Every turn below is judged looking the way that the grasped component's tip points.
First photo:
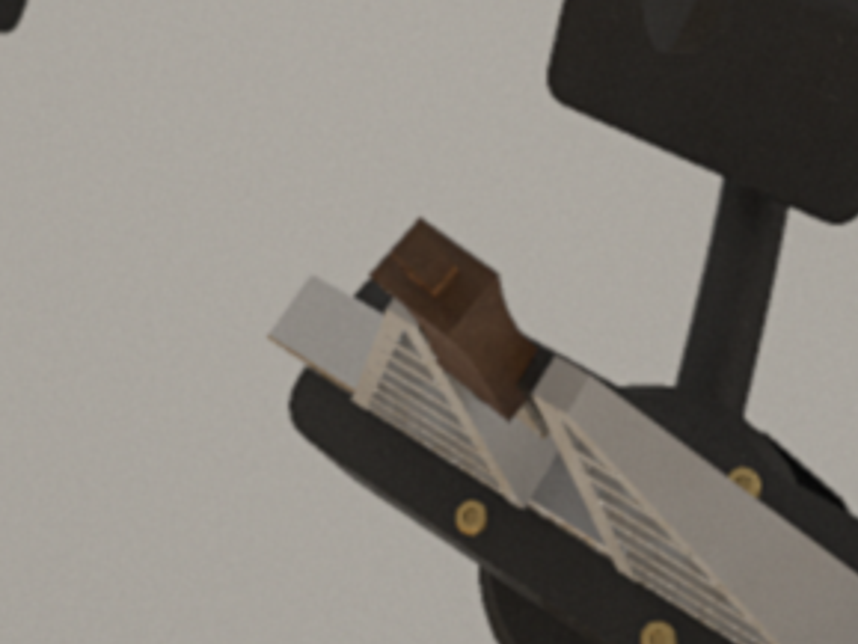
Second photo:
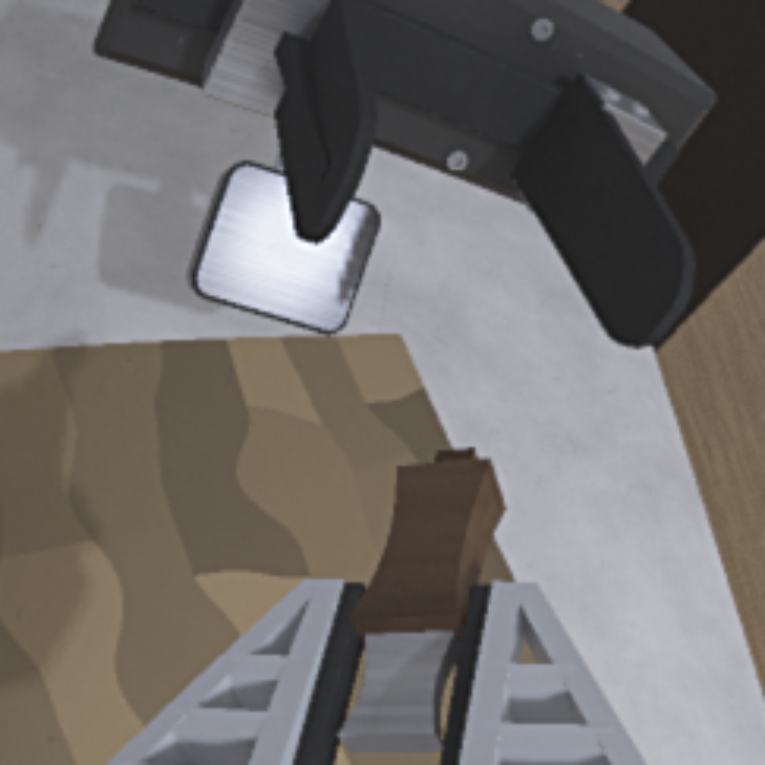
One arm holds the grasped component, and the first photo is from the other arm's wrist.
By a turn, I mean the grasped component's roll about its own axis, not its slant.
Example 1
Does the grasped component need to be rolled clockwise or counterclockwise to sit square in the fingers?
Clockwise
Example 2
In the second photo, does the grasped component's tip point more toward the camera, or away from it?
Away
